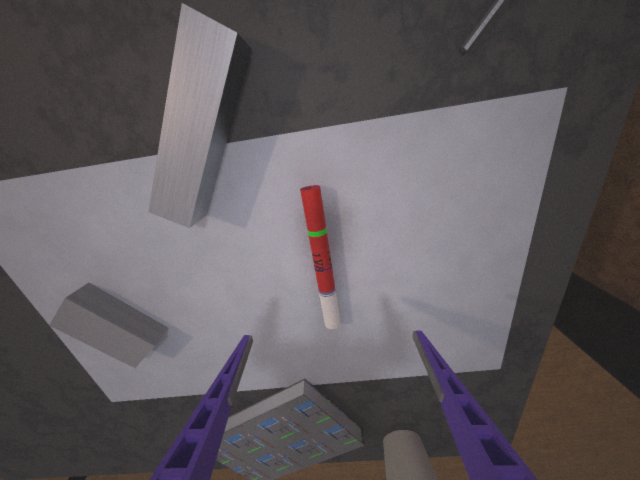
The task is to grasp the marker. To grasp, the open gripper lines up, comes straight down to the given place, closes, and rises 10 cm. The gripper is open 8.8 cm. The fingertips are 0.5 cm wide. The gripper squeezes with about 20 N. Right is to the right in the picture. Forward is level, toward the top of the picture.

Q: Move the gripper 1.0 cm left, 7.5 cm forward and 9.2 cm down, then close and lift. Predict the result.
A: The fingers miss it, and close on air.

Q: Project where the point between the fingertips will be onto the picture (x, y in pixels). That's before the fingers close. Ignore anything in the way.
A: (317, 170)

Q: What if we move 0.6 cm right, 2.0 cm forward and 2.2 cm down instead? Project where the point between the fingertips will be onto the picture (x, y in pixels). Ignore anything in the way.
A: (341, 282)

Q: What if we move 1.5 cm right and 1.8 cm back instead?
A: (357, 359)
